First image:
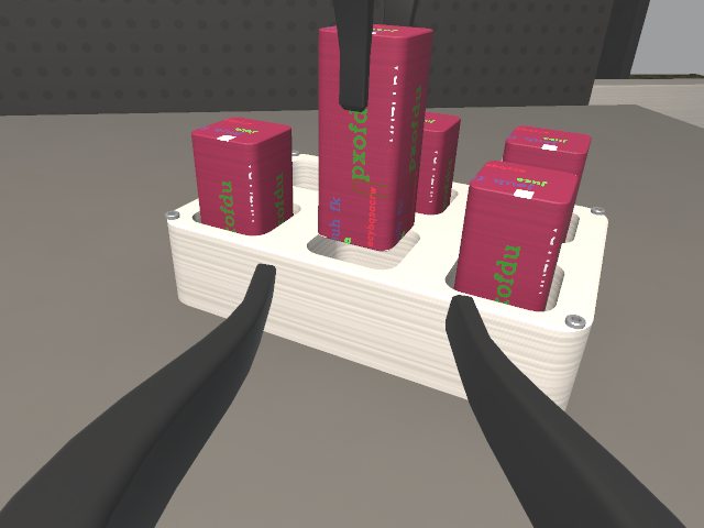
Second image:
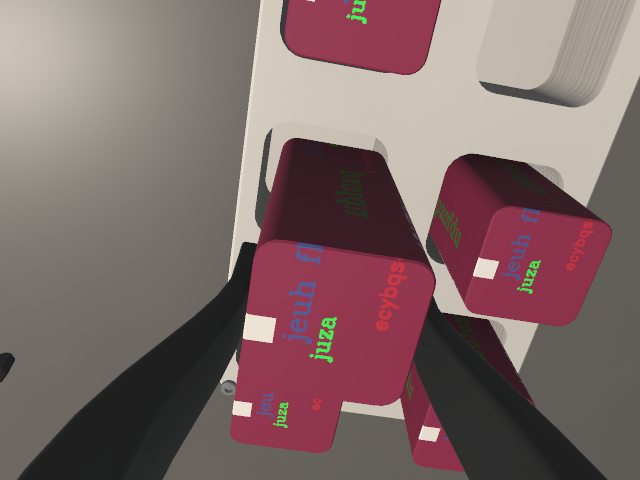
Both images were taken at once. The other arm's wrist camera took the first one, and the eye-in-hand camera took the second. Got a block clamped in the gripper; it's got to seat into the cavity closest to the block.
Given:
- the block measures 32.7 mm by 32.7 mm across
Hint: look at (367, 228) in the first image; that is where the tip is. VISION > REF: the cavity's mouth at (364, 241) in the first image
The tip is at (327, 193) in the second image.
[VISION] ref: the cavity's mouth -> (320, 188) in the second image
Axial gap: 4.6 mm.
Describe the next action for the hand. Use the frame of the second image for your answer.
It's lined up and straight, so guide it straight in.
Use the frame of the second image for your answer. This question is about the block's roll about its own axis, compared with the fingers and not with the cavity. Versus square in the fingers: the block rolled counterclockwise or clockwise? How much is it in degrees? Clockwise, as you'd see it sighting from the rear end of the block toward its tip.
0.0°
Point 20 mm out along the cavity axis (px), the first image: (366, 196)
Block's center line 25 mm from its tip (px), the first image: (370, 172)
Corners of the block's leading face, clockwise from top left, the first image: (315, 235), (349, 208), (415, 223), (387, 253)
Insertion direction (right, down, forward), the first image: [-0.03, 0.87, 0.49]
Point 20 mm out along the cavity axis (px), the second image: (320, 210)
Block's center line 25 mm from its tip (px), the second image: (328, 223)
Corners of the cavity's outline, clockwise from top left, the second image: (267, 117), (393, 139), (367, 252), (251, 234)
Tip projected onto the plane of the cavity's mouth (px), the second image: (327, 189)
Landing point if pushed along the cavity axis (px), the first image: (366, 238)
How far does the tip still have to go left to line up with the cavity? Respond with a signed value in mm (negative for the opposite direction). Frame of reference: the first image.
0.8
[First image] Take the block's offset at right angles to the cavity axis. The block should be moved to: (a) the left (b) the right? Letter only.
a
